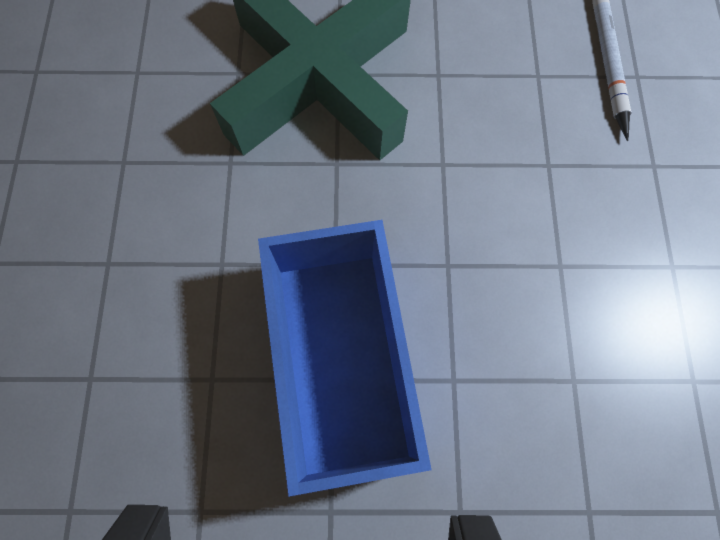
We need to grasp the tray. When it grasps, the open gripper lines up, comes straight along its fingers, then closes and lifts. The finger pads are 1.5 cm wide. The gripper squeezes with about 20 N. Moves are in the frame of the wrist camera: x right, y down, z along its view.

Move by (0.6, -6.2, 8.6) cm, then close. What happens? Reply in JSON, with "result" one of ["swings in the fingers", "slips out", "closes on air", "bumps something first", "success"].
{"result": "closes on air"}
